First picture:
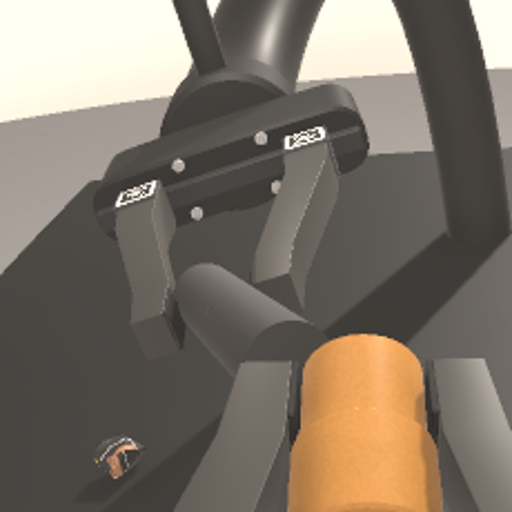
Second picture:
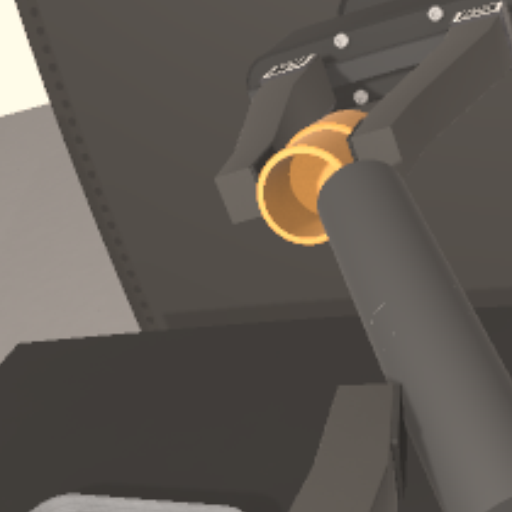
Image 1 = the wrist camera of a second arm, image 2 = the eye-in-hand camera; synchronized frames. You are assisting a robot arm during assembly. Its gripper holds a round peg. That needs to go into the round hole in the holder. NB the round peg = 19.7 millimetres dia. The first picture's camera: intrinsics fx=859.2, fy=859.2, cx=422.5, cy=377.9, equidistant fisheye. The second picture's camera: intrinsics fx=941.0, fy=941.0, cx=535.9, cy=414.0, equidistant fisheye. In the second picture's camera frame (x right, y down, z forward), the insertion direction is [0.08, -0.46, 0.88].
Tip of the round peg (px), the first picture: (290, 368)
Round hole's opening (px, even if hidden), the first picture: (362, 377)
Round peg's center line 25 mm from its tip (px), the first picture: (259, 342)
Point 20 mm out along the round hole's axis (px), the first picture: (361, 310)
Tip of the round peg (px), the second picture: (361, 198)
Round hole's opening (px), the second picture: (304, 196)
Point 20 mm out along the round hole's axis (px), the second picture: (275, 220)
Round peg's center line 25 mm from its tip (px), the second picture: (393, 267)
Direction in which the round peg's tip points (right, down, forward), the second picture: [-0.39, -0.71, 0.59]
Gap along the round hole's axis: 5.8 mm
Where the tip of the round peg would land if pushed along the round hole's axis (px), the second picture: (367, 191)
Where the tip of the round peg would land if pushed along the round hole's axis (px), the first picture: (288, 388)

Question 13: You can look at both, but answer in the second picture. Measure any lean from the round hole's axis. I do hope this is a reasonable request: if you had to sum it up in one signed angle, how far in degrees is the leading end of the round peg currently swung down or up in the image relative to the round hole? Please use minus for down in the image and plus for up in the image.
+21°

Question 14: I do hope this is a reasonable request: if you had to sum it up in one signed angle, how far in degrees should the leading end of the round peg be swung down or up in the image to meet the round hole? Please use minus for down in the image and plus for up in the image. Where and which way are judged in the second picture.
-21°

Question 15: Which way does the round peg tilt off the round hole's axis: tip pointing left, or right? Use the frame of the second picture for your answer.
Left

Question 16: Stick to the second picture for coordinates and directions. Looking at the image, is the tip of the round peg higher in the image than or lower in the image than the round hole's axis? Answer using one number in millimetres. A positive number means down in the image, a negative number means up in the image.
-0.8

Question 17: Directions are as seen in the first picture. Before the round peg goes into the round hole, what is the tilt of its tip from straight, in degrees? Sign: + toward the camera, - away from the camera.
+30°

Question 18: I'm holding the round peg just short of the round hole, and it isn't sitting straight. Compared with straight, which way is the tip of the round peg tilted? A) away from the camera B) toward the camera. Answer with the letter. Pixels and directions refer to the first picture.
B
